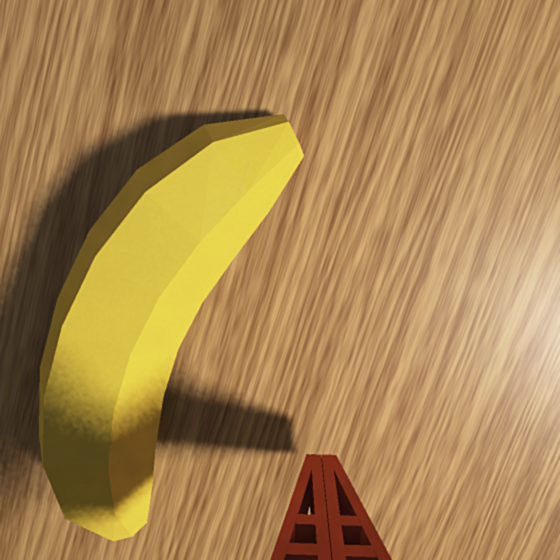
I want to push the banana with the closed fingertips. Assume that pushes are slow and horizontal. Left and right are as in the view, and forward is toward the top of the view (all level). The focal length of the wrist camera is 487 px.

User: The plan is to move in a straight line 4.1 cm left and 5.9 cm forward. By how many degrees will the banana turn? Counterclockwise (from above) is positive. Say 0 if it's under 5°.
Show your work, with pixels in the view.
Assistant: The push goes from (320, 471) to (154, 250).
In the view, it goes mostly up.
The center of mass is at (137, 330).
The push's line passes right of the center of mass.
Pushing up, right of the center of mass, turns it counterclockwise.
Answer: 24
